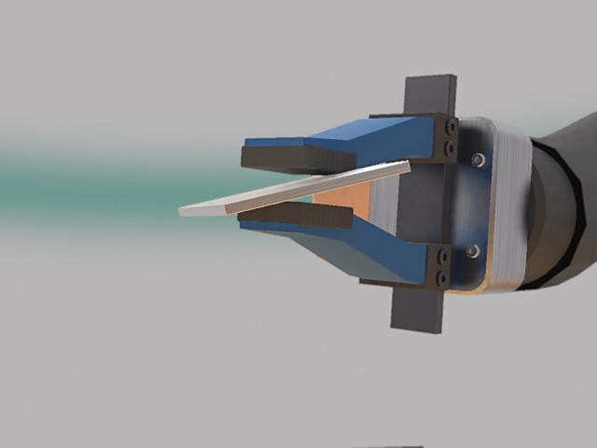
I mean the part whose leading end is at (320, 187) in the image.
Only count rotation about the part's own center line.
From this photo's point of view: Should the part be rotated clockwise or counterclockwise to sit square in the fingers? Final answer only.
clockwise

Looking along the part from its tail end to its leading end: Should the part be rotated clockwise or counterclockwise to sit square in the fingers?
counterclockwise
